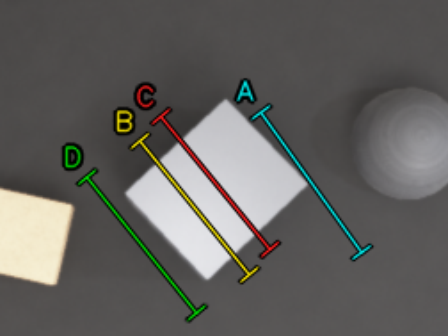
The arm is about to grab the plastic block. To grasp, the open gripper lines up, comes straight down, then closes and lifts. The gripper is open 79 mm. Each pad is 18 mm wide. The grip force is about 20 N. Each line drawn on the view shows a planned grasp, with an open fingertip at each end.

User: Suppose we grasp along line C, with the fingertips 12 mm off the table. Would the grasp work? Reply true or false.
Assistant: true
